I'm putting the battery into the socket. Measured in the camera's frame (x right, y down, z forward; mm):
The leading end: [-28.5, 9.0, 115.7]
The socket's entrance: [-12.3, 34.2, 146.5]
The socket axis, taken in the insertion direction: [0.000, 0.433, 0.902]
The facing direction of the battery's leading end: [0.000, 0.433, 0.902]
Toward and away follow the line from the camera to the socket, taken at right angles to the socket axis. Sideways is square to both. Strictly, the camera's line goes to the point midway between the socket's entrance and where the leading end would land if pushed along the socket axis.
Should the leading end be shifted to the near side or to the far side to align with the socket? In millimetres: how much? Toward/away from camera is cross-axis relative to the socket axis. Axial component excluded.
16.0 mm to the near side

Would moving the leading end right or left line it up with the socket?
Right

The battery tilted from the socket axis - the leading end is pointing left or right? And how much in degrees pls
0 degrees
